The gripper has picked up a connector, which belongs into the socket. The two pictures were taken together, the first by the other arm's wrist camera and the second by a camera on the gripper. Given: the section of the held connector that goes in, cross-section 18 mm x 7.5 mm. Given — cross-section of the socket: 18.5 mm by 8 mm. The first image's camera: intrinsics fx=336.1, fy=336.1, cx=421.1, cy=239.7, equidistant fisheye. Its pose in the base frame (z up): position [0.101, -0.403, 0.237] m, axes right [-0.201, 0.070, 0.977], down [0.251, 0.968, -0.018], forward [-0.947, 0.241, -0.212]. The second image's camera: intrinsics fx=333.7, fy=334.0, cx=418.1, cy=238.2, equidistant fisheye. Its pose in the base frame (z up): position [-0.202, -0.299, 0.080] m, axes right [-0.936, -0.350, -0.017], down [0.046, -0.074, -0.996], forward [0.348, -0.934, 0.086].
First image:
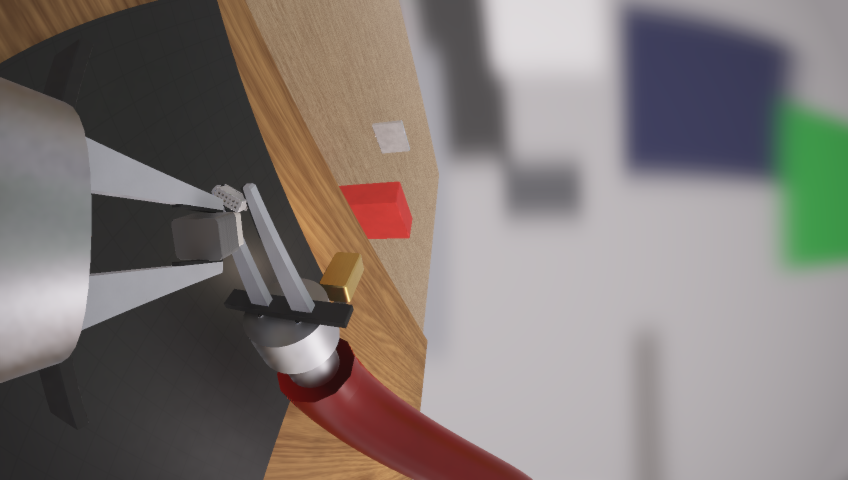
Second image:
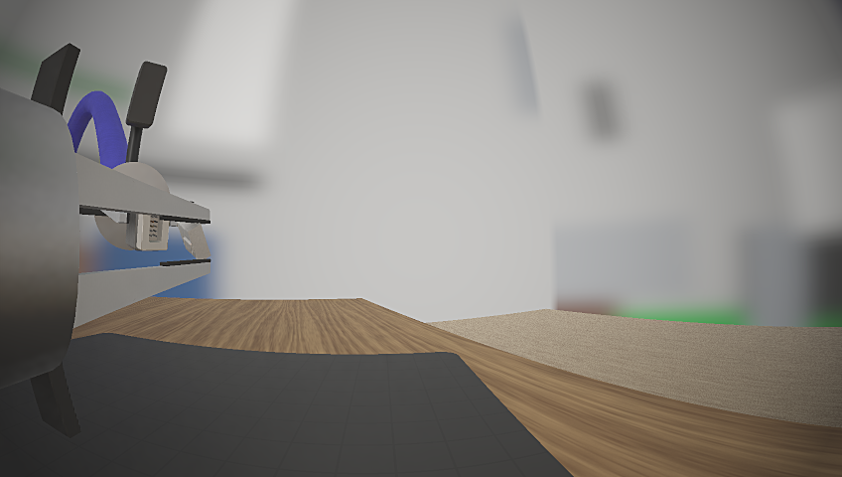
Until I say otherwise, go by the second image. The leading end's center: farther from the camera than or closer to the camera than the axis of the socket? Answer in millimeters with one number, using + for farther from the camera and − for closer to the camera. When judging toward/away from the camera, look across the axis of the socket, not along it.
13.9

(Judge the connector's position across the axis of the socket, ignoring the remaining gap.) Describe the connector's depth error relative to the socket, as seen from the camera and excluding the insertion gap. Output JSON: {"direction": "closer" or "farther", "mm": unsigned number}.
{"direction": "farther", "mm": 13.9}

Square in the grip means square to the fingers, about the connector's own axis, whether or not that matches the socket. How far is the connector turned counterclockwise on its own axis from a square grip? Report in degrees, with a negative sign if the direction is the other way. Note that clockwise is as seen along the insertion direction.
31

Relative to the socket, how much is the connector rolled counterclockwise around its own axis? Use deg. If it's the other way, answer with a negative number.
31

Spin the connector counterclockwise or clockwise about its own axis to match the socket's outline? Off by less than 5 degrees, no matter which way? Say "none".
clockwise

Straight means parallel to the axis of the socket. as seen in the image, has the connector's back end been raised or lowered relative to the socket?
it's been lowered.

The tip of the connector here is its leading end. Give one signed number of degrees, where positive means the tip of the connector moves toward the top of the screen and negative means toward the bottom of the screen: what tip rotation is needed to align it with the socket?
-13
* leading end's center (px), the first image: [227, 199]
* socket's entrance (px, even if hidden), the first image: [221, 228]
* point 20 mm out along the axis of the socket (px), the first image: [239, 221]
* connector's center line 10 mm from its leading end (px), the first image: [232, 198]
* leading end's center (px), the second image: [186, 232]
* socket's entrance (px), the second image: [156, 224]
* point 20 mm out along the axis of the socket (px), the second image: [171, 230]
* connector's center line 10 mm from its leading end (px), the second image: [194, 239]
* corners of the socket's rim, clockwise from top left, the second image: [151, 206], [164, 207], [161, 242], [148, 242]
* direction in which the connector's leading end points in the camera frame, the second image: [-0.86, -0.37, 0.36]
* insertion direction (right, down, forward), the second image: [-0.92, -0.16, 0.36]
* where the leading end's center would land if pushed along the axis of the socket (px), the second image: [177, 229]
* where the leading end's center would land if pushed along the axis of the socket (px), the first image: [215, 203]

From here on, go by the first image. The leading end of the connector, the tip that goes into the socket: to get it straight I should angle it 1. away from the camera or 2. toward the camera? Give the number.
1

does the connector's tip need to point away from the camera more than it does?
yes
